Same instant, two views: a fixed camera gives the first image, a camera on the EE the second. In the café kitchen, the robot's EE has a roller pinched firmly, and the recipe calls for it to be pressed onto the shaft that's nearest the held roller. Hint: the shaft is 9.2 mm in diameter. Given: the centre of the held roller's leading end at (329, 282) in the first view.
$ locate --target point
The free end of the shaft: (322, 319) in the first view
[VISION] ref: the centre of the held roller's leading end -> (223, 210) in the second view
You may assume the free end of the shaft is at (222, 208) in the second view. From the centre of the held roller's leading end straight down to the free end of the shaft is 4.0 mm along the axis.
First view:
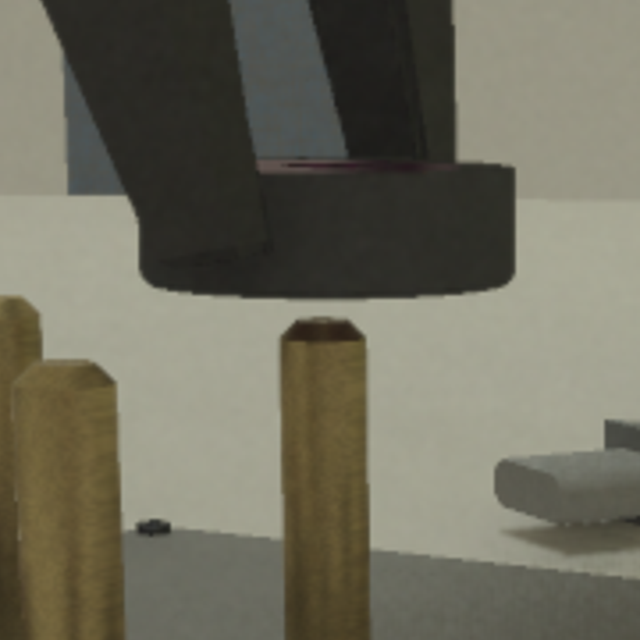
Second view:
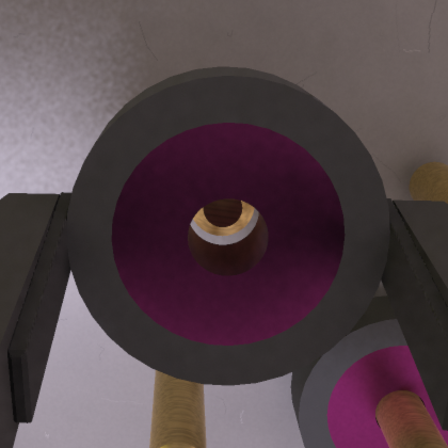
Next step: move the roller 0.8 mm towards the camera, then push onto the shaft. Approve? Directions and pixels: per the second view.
No. That move goes the wrong way. Move the roller 0.8 mm away from the camera. Then slide it straight on.

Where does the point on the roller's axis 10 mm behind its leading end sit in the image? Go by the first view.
(327, 185)

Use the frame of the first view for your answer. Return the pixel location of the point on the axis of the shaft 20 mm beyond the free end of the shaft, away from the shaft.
(319, 126)

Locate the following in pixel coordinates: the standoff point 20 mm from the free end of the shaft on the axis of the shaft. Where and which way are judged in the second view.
(231, 254)

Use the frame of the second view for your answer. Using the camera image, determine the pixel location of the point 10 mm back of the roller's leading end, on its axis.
(227, 232)

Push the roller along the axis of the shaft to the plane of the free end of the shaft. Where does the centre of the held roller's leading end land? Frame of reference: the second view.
(221, 202)

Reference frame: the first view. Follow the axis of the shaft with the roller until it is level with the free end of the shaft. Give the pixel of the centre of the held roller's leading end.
(330, 320)
